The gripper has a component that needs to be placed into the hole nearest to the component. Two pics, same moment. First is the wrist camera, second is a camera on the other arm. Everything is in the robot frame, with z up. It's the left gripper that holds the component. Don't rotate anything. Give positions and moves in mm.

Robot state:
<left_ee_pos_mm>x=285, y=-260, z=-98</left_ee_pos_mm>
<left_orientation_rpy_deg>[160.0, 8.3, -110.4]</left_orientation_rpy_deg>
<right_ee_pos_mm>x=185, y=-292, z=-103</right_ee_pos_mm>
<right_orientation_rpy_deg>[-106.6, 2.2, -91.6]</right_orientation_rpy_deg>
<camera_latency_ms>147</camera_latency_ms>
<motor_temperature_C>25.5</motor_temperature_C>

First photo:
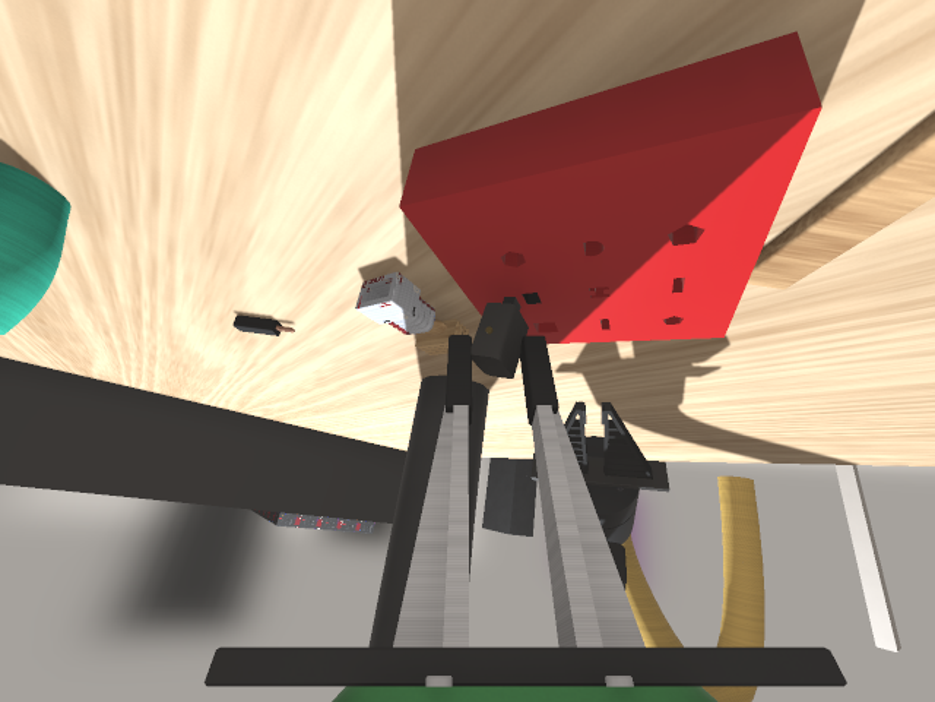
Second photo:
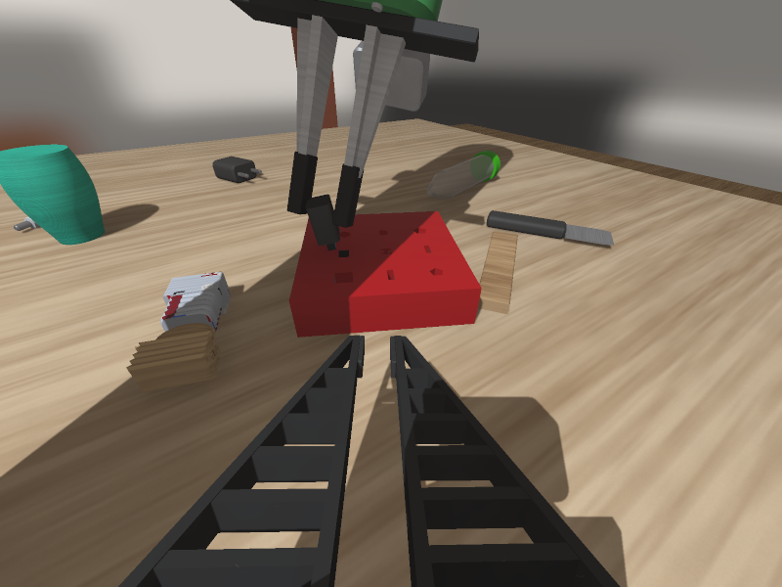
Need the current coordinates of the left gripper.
x=285, y=-260, z=-98

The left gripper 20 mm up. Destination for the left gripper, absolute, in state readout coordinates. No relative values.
x=285, y=-260, z=-78

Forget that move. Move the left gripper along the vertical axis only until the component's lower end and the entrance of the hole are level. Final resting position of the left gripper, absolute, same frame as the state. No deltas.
x=285, y=-260, z=-101
